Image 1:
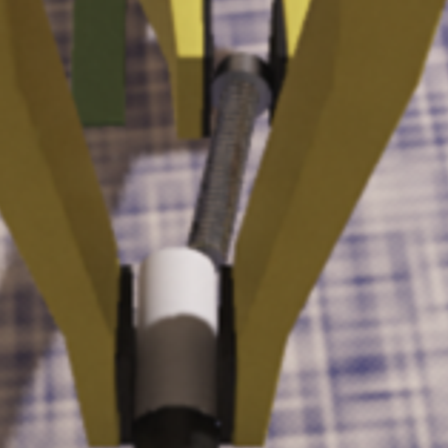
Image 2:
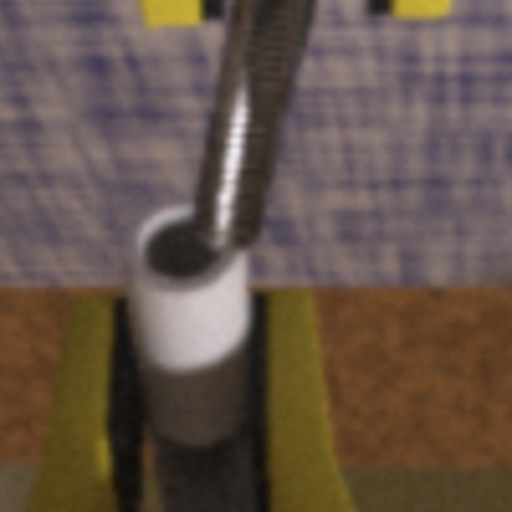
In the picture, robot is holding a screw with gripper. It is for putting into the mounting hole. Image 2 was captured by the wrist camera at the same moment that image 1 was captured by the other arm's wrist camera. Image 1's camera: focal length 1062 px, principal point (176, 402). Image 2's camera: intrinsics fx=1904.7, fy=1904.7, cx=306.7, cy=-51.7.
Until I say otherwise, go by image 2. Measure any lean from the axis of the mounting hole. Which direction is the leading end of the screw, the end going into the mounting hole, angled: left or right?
left

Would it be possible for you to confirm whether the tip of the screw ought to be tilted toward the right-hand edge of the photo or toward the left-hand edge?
It ought to be tilted toward the right-hand edge.

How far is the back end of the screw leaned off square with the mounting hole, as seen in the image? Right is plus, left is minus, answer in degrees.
10°

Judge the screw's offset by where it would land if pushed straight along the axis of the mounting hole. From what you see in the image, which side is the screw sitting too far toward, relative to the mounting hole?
The right

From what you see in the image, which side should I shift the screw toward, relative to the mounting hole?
The left

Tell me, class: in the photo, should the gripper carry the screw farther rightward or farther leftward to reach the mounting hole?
It should carry it farther leftward.
